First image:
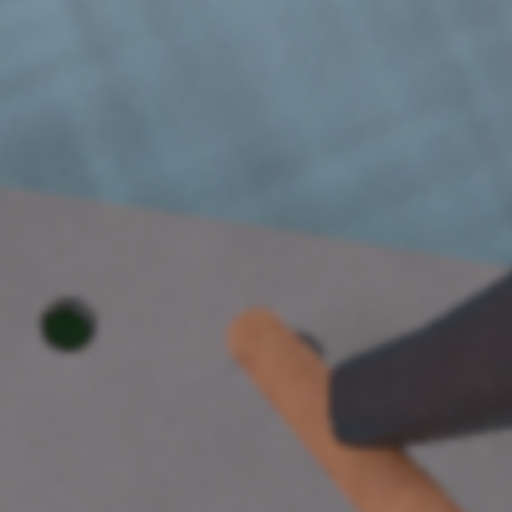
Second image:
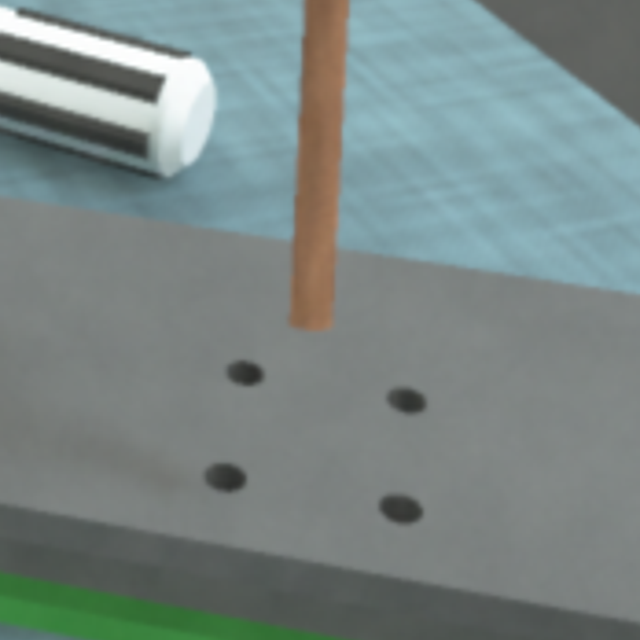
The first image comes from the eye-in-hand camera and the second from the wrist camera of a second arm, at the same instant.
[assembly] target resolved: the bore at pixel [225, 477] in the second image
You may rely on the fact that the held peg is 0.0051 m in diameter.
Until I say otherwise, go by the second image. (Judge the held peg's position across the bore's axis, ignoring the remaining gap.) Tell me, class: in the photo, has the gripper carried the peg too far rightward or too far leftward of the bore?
It has carried it too far rightward.

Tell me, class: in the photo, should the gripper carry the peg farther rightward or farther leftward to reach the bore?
It should carry it farther leftward.

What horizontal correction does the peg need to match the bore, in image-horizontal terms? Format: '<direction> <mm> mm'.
left 7 mm

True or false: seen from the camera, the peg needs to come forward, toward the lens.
True

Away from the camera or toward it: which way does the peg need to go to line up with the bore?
toward

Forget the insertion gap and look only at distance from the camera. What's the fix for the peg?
Move it toward the camera.

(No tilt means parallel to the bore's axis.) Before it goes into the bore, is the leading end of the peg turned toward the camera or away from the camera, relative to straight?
toward

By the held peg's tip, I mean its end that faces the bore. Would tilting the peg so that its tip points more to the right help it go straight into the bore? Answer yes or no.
no

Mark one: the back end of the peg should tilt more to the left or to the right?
right

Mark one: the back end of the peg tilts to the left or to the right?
left
